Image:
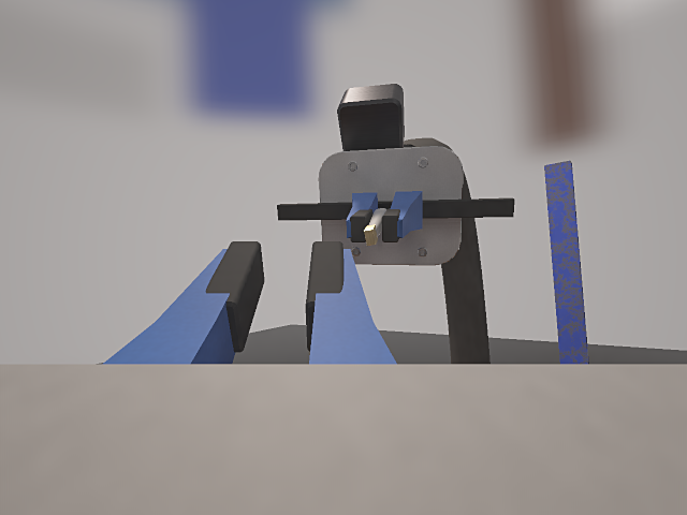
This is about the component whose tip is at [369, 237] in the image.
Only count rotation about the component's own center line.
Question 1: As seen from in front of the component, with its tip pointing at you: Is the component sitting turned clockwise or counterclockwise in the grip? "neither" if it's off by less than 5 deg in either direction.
counterclockwise
